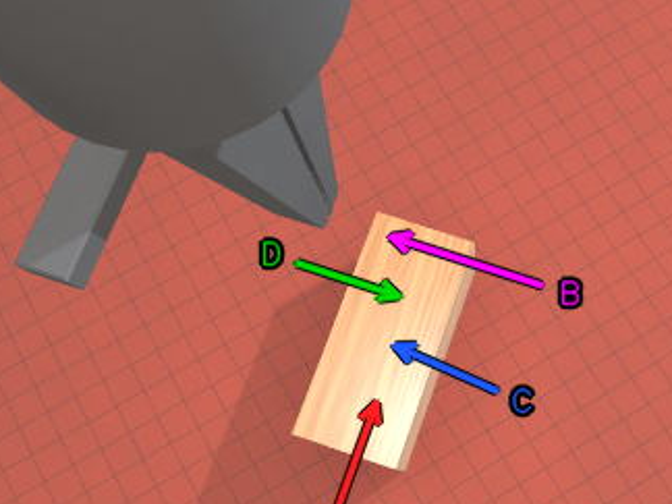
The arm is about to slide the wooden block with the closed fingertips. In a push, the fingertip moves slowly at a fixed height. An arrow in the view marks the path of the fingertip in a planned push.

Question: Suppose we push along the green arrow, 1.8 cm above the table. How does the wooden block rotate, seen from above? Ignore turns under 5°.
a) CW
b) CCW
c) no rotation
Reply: a
